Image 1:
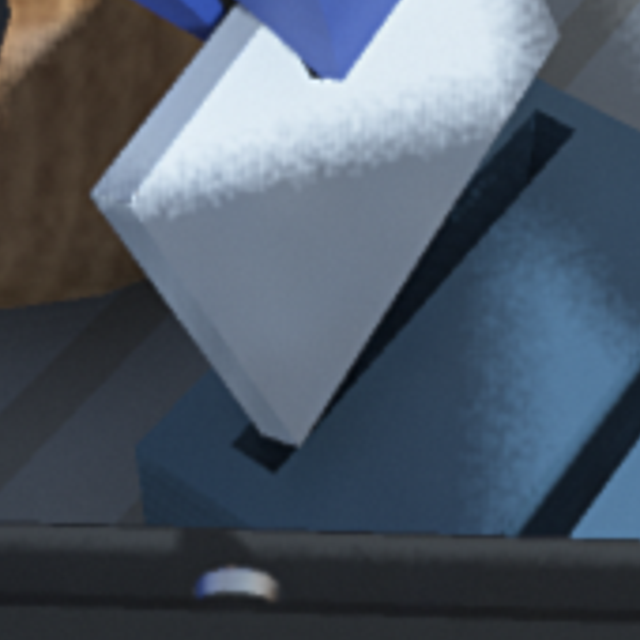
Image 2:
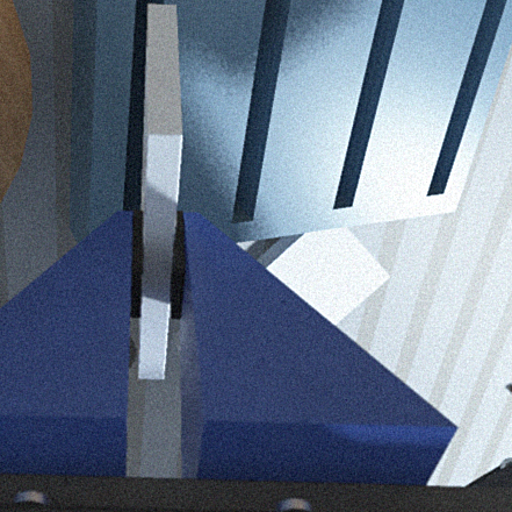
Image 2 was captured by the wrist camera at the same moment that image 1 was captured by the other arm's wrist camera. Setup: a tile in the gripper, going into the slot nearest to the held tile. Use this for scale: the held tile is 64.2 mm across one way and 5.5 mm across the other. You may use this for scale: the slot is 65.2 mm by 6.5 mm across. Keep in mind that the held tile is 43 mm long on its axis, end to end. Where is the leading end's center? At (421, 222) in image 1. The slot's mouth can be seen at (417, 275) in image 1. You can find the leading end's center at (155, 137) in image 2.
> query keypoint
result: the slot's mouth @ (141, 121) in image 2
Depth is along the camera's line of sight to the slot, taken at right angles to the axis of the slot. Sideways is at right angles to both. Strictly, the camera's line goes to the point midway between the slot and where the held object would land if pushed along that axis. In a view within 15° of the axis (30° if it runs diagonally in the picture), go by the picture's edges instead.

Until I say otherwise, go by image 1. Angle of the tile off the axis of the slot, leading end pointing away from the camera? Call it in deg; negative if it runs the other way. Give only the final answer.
-2
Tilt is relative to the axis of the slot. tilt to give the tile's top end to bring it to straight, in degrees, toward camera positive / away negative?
+2°
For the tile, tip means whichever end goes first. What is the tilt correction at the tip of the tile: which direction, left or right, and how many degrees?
Left, 22°
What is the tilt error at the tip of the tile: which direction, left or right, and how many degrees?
Right, 22°
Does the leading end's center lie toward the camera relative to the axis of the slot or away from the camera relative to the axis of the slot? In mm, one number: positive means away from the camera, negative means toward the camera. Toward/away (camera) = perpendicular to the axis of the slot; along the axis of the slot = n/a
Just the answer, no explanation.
+0.4
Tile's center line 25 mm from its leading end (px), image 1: (345, 83)
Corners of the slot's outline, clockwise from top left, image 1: (536, 108), (576, 130), (274, 474), (229, 445)
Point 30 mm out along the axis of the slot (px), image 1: (425, 112)
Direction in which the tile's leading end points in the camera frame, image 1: [0.33, 0.70, 0.63]
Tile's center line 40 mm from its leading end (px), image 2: (156, 264)
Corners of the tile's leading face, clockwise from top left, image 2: (148, 3), (176, 4), (161, 241), (140, 240)
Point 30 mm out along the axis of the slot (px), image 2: (190, 182)
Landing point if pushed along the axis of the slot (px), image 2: (141, 119)
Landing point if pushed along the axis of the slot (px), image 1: (419, 272)
